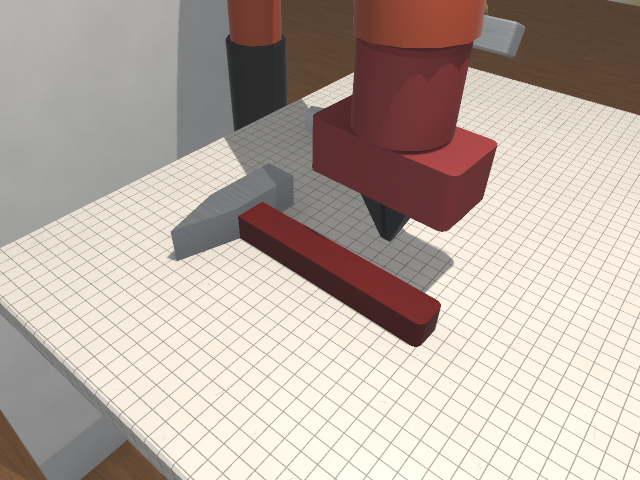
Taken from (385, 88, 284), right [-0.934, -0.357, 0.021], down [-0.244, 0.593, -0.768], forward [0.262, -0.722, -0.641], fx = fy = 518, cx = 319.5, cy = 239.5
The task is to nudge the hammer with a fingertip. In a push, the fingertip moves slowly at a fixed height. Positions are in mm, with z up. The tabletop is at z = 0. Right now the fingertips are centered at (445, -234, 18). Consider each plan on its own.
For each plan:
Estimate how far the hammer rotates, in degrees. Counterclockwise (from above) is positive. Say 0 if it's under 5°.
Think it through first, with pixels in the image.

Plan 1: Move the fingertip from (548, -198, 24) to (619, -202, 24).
Center of mass: (249, 211)
Path: (251, 227) to (178, 204)
Looking along the push, its line passes 28 mm left of the center of mass.
Pushing on the left turns it clockwise.
Answer: -35

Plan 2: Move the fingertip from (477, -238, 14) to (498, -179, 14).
Center of mass: (249, 211)
Path: (351, 229) to (299, 267)
Looking along the push, its line passes 80 mm left of the center of mass.
Pushing on the left turns it clockwise.
Answer: -23
